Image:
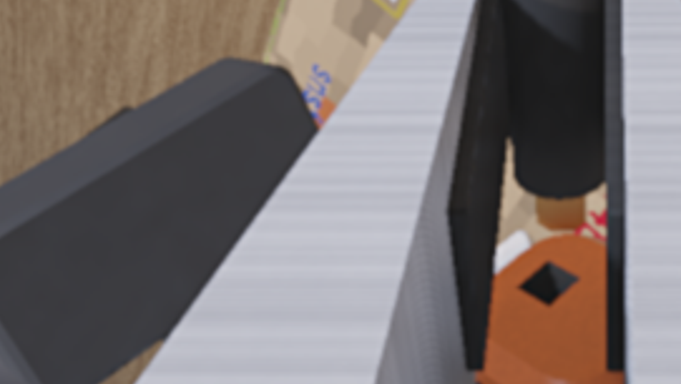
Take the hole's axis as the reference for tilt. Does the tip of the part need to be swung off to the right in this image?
Yes.
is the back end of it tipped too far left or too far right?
right
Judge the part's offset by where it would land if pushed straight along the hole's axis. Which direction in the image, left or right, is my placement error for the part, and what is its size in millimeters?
Right, 2.9 mm
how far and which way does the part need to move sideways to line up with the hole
2.9 mm left
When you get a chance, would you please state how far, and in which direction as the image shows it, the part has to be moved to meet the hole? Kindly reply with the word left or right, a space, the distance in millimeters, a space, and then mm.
left 2.9 mm
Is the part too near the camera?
Yes
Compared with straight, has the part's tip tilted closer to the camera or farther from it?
Farther from the camera.
